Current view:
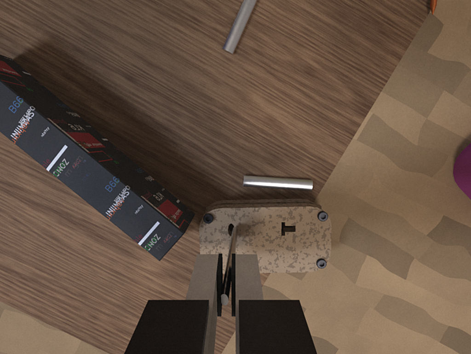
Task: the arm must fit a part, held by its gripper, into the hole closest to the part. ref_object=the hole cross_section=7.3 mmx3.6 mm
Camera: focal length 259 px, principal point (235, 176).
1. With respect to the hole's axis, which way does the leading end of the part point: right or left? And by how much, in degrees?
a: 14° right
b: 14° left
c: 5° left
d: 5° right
d

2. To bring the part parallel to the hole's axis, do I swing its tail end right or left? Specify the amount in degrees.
right, 5°

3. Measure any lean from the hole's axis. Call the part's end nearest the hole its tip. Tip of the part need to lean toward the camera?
No

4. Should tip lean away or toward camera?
away

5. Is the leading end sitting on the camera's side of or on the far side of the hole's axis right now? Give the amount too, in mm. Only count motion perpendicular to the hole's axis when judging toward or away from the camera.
far side, 0.2 mm

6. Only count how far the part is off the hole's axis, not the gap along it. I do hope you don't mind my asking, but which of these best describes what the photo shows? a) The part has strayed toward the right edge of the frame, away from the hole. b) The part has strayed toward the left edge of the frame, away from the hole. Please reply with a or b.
a

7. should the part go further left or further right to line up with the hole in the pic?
further left

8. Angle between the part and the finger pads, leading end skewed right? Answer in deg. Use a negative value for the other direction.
6

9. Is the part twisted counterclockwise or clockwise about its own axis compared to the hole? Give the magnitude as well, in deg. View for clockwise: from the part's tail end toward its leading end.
clockwise, 1°
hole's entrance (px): (231, 230)
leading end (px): (235, 231)
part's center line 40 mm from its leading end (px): (225, 295)
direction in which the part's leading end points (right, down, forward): [0.10, -0.47, 0.87]
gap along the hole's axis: 2.3 mm
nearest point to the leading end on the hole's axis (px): (231, 231)
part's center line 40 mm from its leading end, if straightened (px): (234, 267)
